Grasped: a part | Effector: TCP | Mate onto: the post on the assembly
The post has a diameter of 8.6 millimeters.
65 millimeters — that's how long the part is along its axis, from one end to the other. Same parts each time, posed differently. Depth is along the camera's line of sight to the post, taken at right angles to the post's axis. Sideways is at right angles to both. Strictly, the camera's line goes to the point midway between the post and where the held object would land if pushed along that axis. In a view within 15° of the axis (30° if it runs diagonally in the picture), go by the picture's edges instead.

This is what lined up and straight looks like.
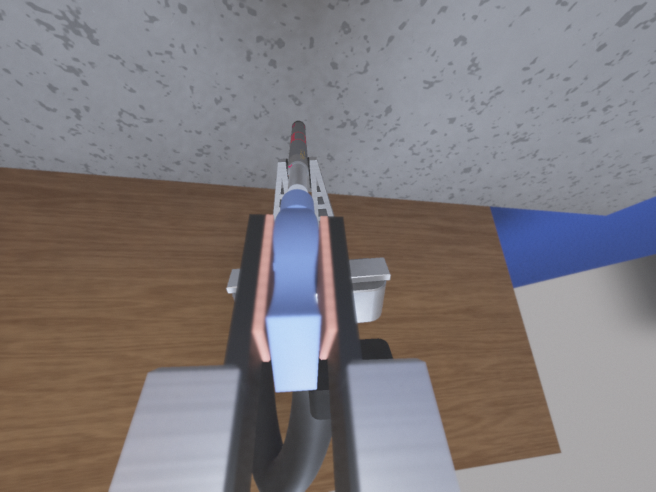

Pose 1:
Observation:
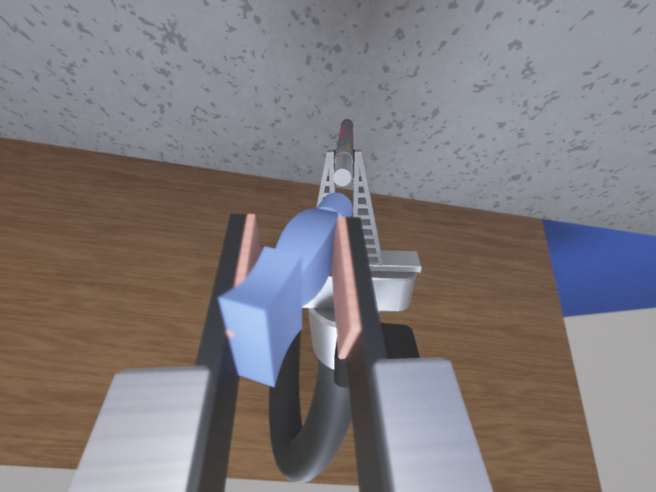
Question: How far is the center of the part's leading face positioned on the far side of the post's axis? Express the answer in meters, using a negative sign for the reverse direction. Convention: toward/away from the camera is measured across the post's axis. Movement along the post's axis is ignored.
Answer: +0.0009
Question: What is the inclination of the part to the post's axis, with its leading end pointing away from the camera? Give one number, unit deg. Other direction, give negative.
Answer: 0
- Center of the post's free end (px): (342, 177)

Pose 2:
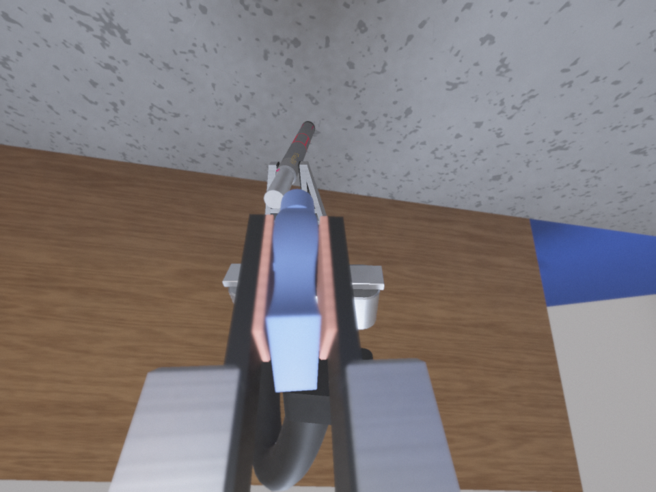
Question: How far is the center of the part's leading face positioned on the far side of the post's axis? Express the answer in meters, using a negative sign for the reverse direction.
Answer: -0.0068
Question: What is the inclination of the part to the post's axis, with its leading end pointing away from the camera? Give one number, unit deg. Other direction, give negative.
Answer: +4
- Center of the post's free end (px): (274, 199)

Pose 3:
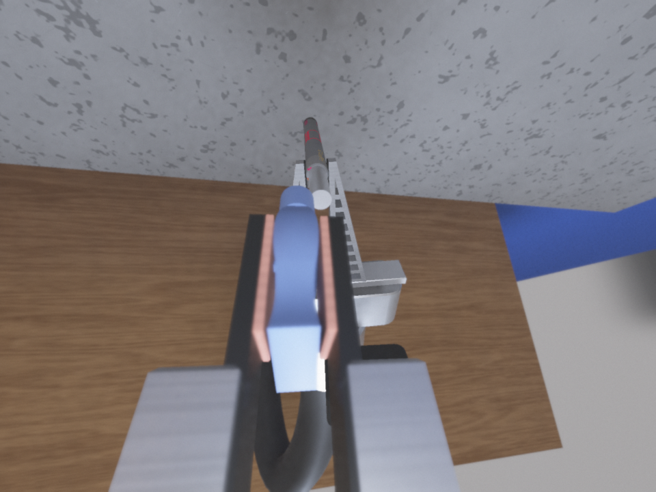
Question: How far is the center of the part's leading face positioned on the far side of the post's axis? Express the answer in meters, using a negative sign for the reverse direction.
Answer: -0.0012
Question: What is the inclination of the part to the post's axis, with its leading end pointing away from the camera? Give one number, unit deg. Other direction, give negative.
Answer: -2
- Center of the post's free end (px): (320, 199)

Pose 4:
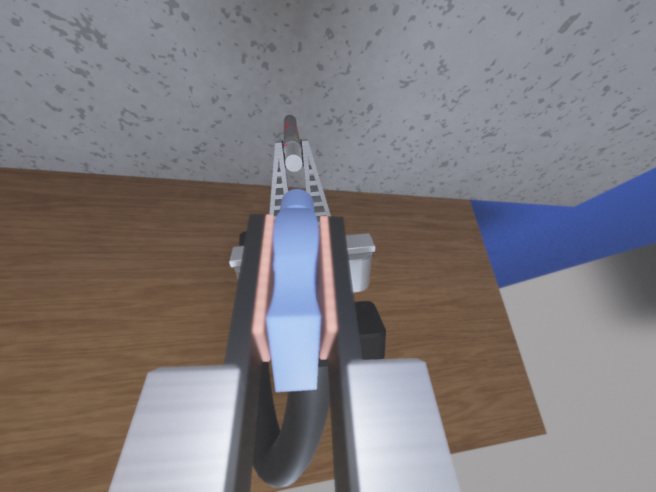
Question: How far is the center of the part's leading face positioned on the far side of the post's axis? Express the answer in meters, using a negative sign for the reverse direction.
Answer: +0.0037
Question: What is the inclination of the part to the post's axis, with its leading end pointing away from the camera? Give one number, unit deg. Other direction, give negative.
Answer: -2
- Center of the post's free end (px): (293, 163)

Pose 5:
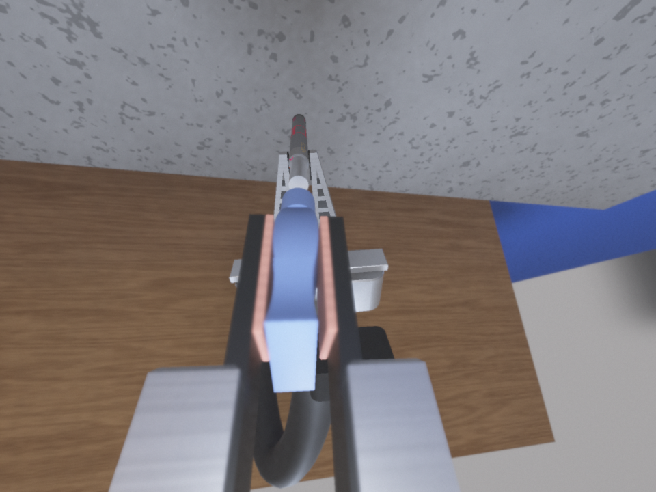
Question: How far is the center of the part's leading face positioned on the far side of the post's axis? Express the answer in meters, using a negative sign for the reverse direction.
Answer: 0.0000
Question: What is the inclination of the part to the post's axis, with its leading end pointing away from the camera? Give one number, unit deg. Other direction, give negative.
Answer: 0
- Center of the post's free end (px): (298, 185)

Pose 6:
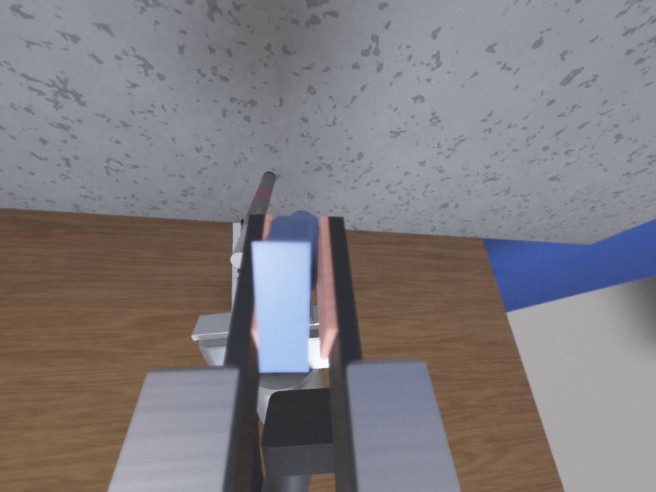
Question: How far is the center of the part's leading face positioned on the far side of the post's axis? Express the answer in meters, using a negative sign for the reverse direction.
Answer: -0.0258
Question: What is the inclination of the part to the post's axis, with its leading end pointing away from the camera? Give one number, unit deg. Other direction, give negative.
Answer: +13
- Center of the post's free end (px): (240, 260)

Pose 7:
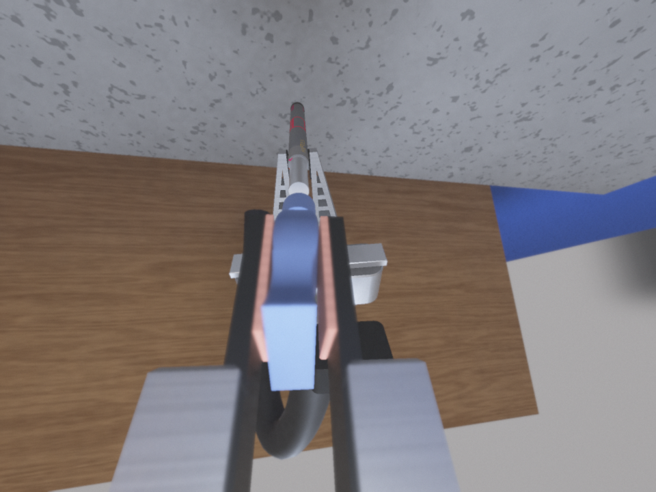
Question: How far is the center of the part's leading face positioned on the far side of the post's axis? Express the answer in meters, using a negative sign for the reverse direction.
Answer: 0.0000
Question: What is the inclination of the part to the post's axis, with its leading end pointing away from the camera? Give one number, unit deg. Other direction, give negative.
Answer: +9
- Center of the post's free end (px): (298, 191)
